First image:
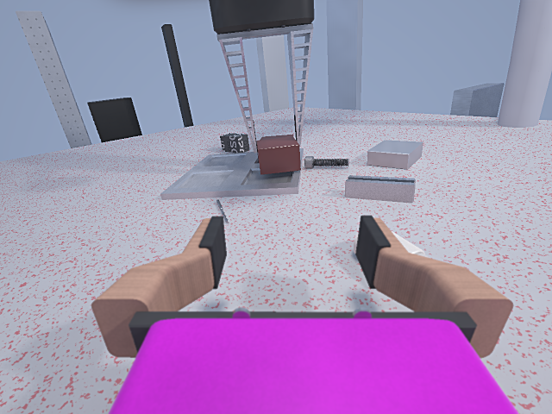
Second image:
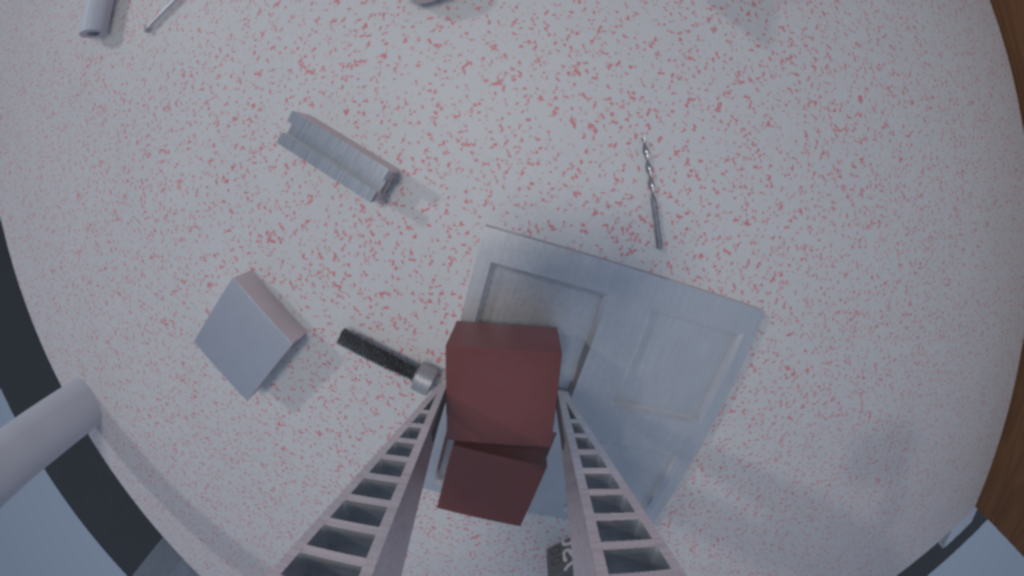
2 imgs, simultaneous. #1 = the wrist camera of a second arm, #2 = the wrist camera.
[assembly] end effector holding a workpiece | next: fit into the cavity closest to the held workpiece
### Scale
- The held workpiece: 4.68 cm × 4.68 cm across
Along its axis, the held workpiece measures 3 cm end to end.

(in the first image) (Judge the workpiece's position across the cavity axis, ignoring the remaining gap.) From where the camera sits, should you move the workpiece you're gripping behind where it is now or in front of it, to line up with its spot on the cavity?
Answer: In front
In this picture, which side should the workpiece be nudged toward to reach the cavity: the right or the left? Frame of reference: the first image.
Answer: It should be nudged toward the left.
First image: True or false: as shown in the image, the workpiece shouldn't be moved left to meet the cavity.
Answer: False
